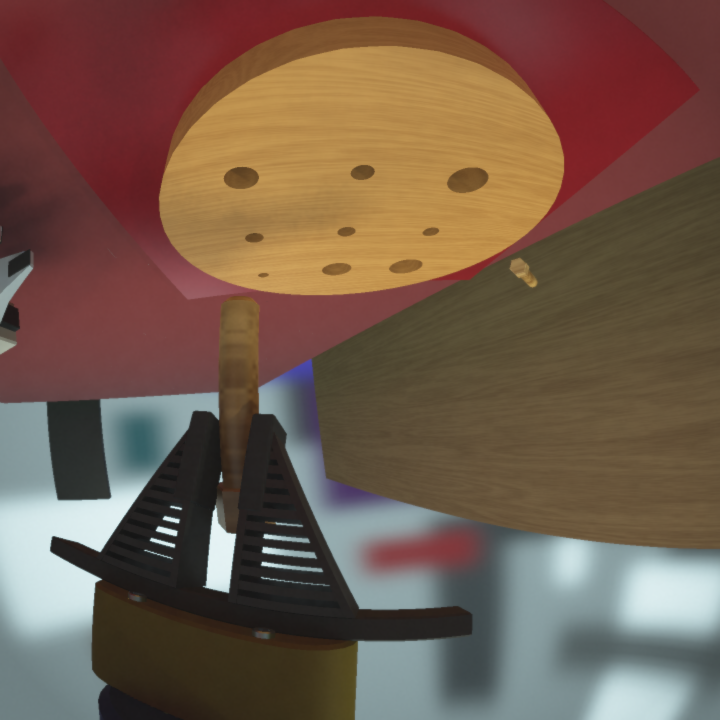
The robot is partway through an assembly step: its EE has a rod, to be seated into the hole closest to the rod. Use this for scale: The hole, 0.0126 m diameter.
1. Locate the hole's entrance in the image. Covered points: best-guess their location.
(241, 178)

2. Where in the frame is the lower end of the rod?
(240, 300)

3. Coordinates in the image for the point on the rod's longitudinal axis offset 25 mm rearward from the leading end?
(238, 380)

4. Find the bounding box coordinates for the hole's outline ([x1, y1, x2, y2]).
[223, 166, 258, 189]

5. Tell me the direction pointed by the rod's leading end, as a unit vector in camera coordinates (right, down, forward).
[-0.04, -0.99, 0.13]

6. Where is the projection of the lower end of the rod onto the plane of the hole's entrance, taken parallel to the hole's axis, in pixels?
(241, 186)

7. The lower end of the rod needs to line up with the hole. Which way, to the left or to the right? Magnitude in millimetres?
0.2 mm left

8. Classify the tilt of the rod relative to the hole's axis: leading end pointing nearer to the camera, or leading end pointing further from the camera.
Nearer

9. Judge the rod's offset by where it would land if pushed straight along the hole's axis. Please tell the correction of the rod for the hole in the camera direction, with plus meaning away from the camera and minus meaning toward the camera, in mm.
-4.7 mm

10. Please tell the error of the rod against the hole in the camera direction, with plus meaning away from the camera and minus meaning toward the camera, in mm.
+4.7 mm

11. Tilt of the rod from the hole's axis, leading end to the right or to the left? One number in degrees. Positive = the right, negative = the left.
5

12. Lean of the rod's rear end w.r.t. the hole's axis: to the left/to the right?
Left
